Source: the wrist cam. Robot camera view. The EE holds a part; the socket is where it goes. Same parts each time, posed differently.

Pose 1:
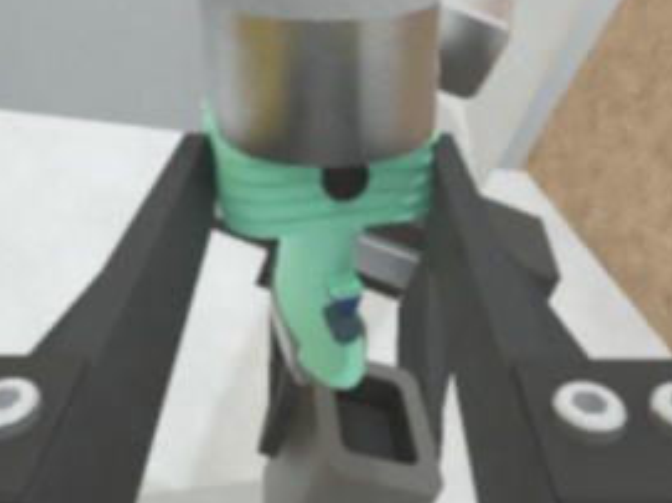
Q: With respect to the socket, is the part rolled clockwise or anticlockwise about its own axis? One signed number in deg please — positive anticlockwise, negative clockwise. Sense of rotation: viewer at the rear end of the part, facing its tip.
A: 10

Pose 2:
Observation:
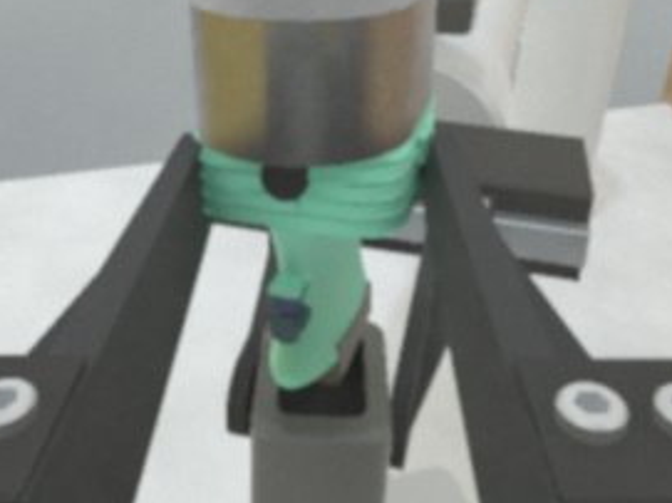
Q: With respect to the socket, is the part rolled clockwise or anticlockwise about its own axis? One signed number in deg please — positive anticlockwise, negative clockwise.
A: -16

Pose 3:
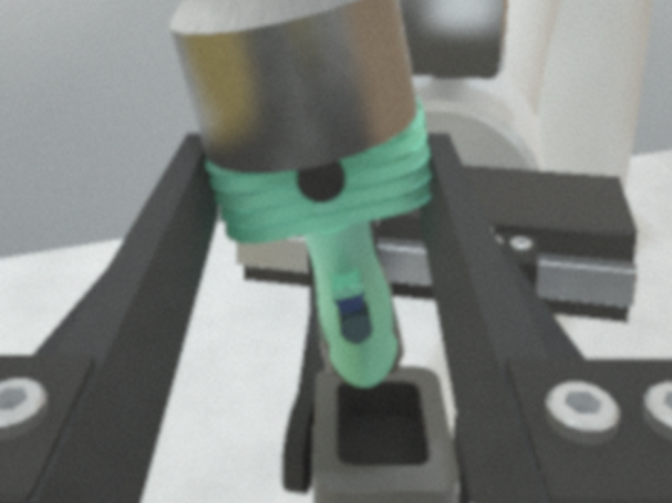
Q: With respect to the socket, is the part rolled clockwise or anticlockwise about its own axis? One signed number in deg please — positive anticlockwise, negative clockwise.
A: 4

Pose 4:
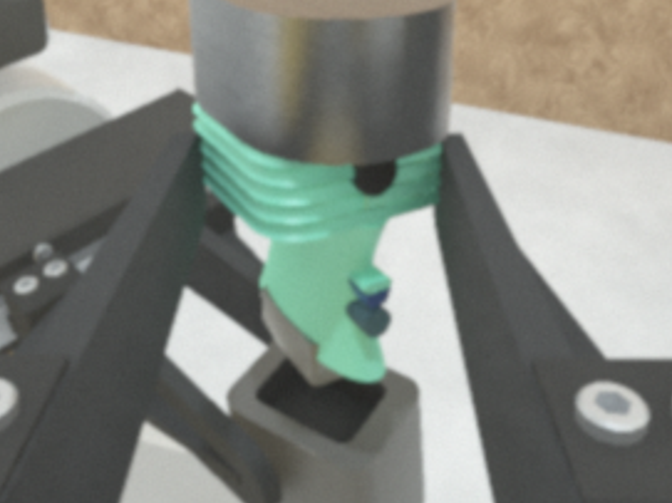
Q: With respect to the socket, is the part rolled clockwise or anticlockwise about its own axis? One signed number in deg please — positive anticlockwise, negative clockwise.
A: -25

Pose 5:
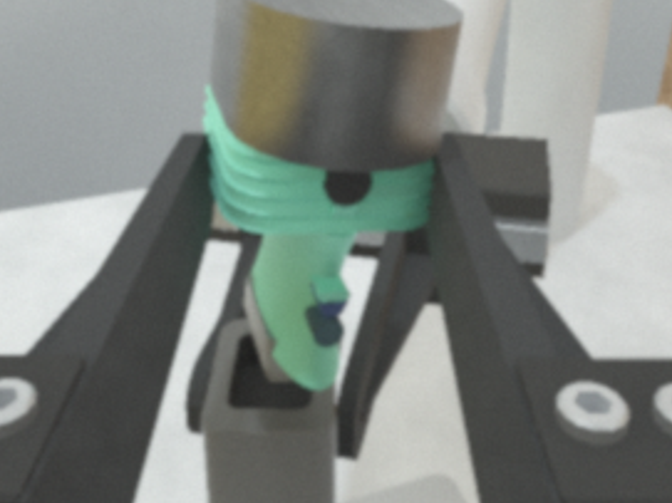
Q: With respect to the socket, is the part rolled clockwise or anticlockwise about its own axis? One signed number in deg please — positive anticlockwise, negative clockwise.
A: 17
